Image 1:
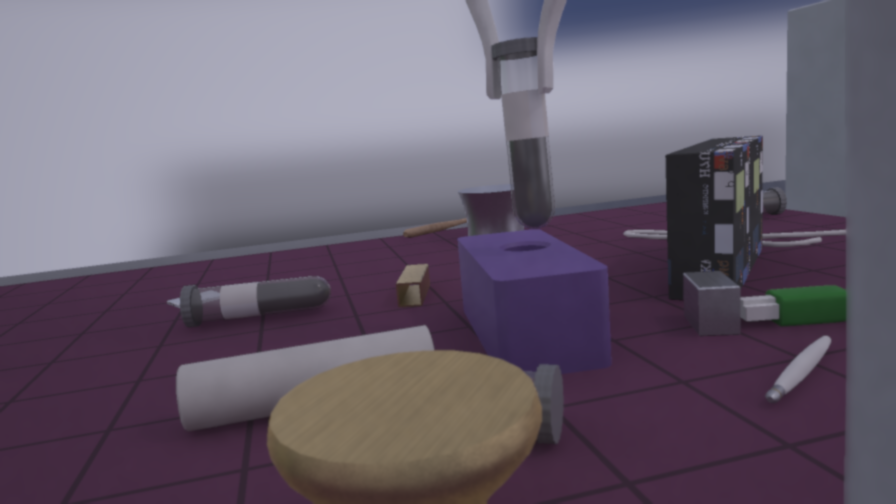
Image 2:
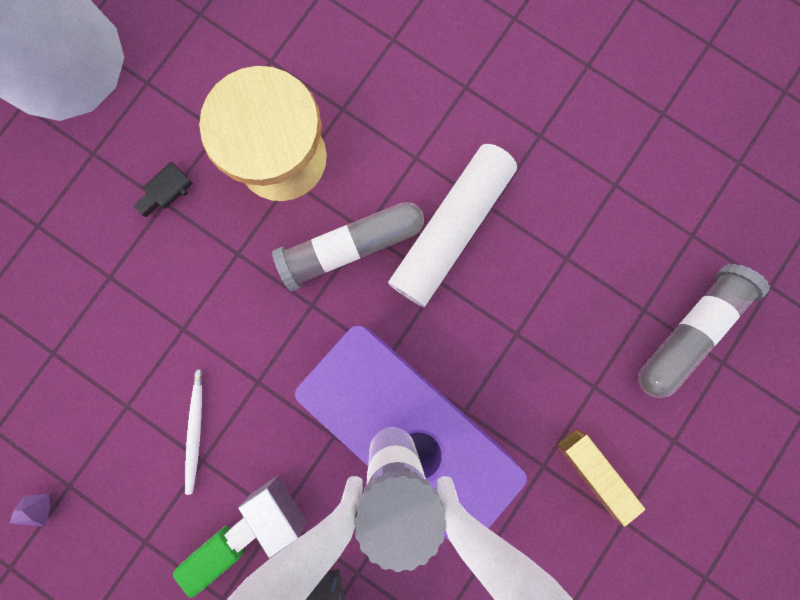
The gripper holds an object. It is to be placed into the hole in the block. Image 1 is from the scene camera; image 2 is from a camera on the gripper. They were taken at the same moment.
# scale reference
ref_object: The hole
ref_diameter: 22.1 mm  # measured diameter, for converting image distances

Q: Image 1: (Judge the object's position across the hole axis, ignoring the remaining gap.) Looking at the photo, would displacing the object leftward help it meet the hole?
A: Yes

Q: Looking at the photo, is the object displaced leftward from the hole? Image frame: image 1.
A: No

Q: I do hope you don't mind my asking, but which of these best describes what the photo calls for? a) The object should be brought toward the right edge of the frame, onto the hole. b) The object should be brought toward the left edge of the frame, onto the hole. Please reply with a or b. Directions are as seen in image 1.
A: b

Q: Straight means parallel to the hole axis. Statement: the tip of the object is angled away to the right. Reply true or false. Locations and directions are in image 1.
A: true

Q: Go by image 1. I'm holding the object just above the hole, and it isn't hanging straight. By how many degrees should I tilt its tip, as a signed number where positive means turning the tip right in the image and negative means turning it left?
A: -2°

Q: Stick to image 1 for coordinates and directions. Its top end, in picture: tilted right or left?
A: left

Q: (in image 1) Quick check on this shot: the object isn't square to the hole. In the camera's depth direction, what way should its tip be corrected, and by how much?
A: Away from the camera, 2°

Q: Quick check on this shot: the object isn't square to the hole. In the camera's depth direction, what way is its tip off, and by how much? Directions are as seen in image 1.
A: Toward the camera, 2°

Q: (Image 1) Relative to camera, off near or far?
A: Near

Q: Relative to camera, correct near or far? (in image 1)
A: Far
